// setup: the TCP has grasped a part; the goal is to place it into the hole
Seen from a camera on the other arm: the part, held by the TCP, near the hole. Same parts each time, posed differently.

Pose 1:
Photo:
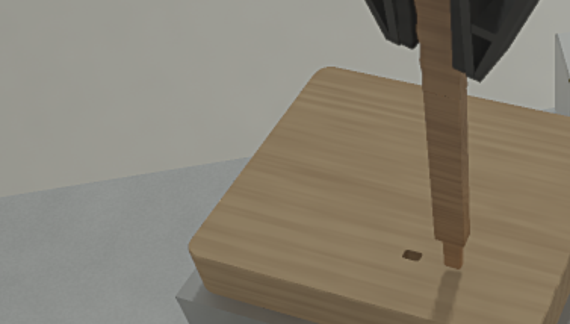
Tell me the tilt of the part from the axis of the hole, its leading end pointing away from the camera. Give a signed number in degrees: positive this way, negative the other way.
7.4
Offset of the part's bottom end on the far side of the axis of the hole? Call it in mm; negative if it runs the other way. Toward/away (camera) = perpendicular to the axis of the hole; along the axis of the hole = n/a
-4.8
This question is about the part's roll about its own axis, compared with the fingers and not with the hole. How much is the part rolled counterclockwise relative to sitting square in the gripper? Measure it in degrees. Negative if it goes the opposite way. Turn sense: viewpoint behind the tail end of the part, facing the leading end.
12.5

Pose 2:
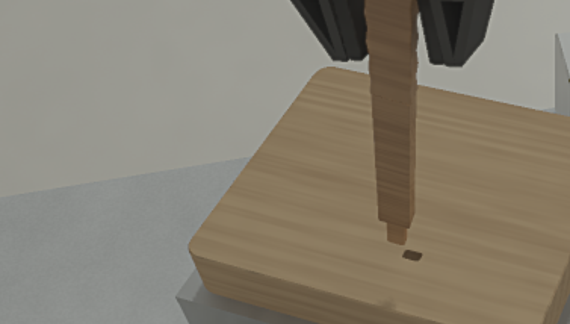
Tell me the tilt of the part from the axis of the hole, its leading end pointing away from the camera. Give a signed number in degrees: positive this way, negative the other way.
16.5
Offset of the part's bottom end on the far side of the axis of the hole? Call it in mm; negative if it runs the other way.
-1.2

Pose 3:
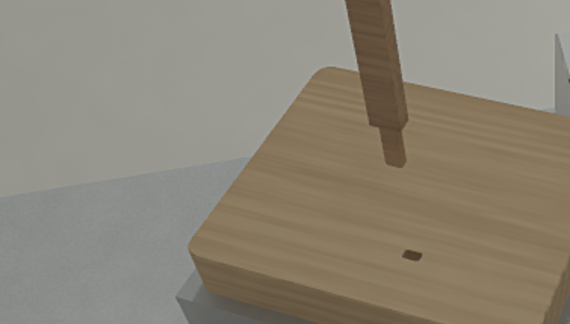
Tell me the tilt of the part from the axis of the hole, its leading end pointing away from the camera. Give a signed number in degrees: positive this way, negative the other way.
0.0
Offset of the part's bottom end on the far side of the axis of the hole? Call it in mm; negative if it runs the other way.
0.0

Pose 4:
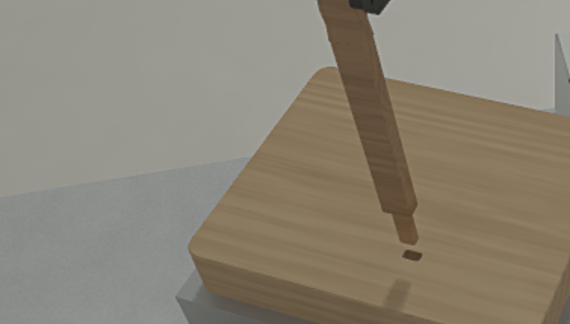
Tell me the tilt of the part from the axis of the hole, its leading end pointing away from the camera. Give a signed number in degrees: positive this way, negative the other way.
0.9
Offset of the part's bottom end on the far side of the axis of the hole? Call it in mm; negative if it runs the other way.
0.0

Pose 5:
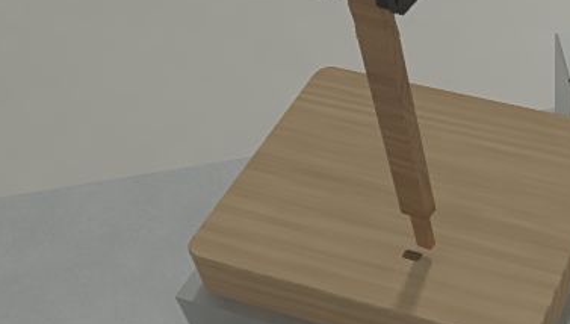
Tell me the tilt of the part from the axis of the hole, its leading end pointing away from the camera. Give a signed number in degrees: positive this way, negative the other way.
-2.0
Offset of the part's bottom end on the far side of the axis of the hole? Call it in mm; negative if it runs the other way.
0.8

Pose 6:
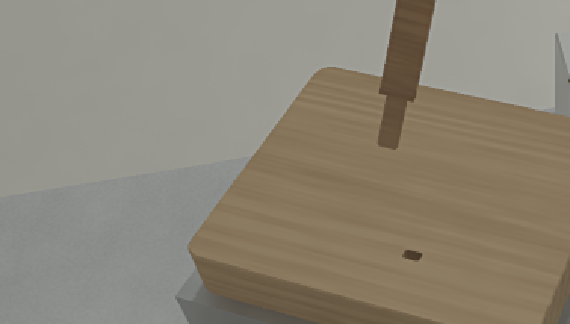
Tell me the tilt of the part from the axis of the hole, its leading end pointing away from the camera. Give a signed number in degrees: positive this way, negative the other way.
-16.4
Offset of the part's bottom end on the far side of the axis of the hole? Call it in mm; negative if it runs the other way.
-1.0

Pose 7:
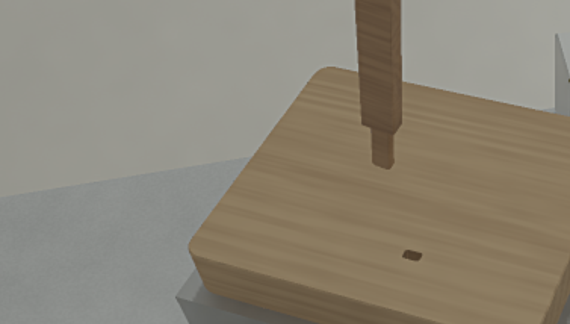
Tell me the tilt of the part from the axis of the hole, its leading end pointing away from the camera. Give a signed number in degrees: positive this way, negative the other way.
3.6
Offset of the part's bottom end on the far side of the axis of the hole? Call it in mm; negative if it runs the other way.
-2.9

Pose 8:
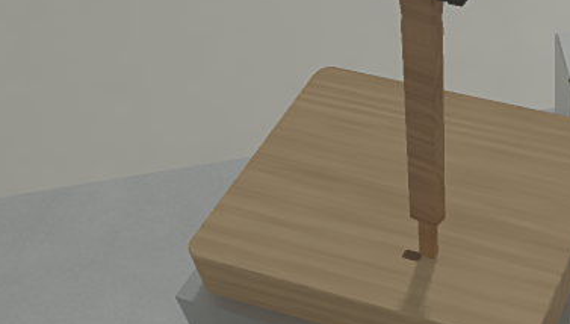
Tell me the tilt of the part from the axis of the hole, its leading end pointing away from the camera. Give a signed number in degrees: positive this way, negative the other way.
-5.5
